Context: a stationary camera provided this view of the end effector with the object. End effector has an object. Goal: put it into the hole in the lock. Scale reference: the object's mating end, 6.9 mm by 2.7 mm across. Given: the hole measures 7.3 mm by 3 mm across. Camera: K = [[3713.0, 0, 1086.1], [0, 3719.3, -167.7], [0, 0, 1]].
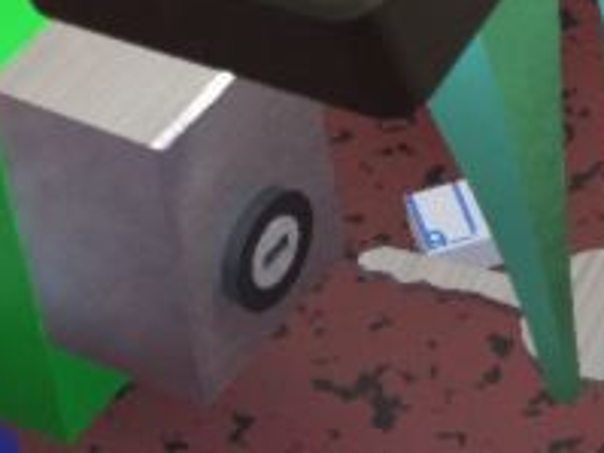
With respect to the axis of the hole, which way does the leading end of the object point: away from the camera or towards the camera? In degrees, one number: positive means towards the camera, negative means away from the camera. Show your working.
Leading end at (360, 262)
30 mm back along its center line: (525, 300)
If it were straight, that would be at (513, 318)
The difference has a component of 6.7 px away from the camera
At about 2.61 px/mm, that's 6.7 / 2.61 = 2.6 mm
Its rear end leans asin(2.6 / 30) = 5° that way, so its leading end points towards the camera
So: 5

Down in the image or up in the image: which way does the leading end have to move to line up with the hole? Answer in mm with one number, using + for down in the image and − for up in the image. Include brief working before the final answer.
Leading end at (360, 262), hole at (275, 251)
Gap along the axis ≈ 18.2 mm
Pushed straight in, it lands at (270, 229)
Its miss has a component of 19.1 px up in the image
Scale that way ≈ 5.99 px/mm
Offset = 19.1 / 5.99 = 3.2 mm
So: 3.2

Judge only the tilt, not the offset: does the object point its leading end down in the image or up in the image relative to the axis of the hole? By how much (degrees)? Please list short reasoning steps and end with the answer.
Leading end at (360, 262)
30 mm back along its center line: (525, 300)
If it were straight, that would be at (513, 318)
The difference has a component of 21.3 px up in the image
At about 6.15 px/mm, that's 21.3 / 6.15 = 3.5 mm
Its rear end leans asin(3.5 / 30) = 7° that way, so its leading end points down in the image
So: 7° down

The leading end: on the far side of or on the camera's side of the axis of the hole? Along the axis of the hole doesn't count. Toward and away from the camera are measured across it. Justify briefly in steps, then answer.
Leading end at (360, 262), hole at (275, 251)
Gap along the axis ≈ 18.2 mm
Pushed straight in, it lands at (270, 229)
Its miss has a component of 12.7 px towards the camera
Scale that way ≈ 2.92 px/mm
Offset = 12.7 / 2.92 = 4.3 mm
So: camera's side
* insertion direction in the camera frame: [-0.90, -0.27, 0.33]
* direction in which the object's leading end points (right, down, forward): [-0.96, -0.18, 0.23]
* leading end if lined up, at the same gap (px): (365, 284)
